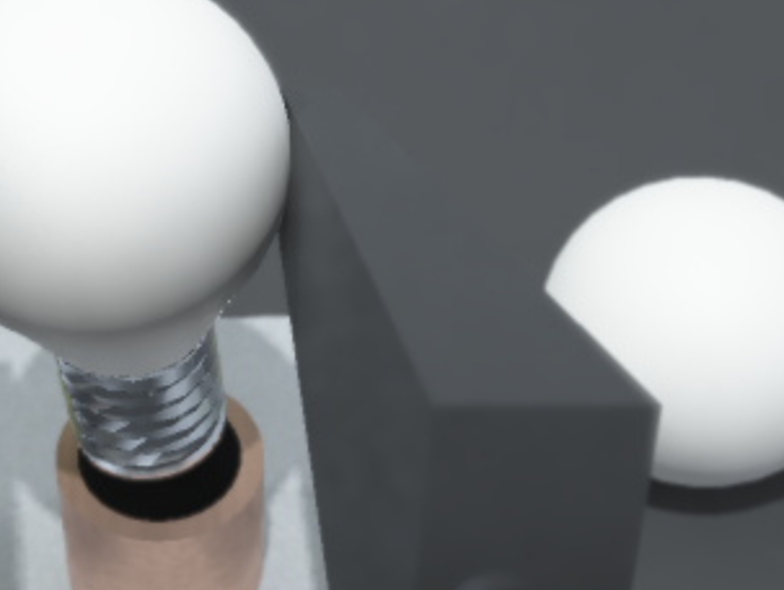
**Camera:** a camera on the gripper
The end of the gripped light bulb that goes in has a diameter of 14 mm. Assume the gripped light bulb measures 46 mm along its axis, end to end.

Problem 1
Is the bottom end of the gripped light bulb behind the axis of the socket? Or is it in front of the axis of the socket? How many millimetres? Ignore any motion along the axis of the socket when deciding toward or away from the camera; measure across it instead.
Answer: 2 mm behind

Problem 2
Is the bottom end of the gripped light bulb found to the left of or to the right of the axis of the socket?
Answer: left

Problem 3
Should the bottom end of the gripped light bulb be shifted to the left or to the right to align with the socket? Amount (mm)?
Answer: 1 mm right

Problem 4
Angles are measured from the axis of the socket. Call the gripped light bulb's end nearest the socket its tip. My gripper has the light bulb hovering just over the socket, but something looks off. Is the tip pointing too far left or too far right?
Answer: Too far right.

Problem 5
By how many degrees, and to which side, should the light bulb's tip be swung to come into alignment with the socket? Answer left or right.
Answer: 5 degrees, left

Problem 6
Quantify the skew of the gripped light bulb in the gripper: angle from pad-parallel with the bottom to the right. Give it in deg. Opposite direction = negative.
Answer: 8

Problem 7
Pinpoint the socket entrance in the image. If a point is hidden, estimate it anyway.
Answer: (159, 454)

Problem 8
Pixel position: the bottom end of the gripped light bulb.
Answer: (150, 419)

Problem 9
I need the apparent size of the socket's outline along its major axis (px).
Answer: 164

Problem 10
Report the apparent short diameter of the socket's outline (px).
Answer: 130

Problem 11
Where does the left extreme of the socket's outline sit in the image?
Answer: (77, 458)

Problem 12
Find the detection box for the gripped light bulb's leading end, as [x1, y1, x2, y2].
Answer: [75, 362, 225, 481]

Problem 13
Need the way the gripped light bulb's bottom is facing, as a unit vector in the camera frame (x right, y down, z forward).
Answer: [0.15, 0.74, 0.66]

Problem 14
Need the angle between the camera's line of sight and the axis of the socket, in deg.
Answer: 38

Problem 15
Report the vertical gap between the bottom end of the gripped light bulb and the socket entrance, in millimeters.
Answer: 3

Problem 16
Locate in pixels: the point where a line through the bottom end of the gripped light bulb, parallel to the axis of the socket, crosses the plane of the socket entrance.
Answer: (151, 439)

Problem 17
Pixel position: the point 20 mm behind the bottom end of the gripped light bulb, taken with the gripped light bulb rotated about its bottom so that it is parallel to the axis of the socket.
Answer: (141, 260)
